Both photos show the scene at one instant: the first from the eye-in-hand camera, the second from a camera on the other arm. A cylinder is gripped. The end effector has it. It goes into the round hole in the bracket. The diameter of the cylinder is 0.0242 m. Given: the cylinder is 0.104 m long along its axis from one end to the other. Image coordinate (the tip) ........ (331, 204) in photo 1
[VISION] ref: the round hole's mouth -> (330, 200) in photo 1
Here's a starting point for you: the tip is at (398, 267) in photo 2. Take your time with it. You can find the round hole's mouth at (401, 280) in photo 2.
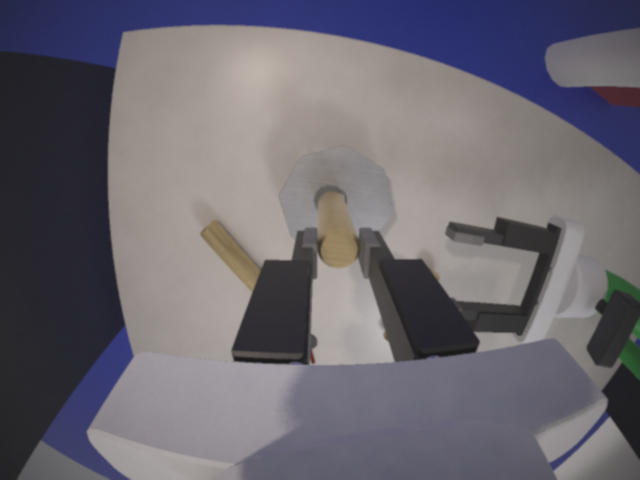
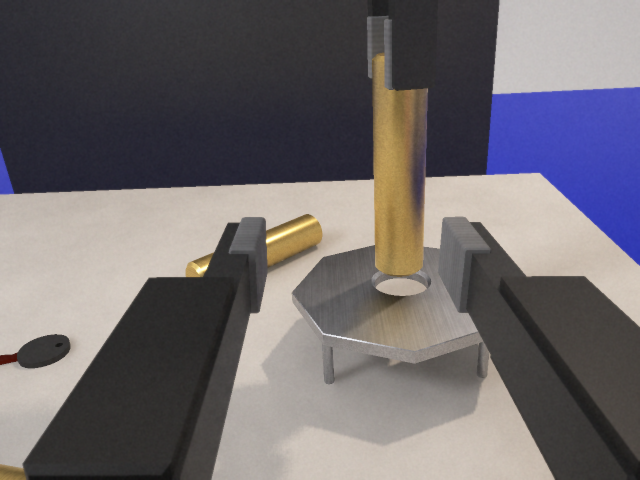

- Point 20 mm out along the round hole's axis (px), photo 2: (401, 245)

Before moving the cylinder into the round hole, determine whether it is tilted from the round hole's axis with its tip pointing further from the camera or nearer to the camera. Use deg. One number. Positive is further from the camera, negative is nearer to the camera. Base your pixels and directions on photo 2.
0
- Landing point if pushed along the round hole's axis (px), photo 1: (331, 202)

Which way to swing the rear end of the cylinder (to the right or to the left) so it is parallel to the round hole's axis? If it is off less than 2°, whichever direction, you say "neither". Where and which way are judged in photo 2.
neither

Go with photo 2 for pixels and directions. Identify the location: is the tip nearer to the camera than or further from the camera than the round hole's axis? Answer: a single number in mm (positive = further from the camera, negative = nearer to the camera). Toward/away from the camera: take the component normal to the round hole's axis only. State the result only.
-1.0
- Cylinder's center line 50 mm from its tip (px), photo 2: (399, 173)
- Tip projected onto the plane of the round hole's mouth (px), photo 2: (398, 281)
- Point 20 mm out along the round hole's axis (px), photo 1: (331, 206)
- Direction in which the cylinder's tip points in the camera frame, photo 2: [0.06, 0.91, 0.42]
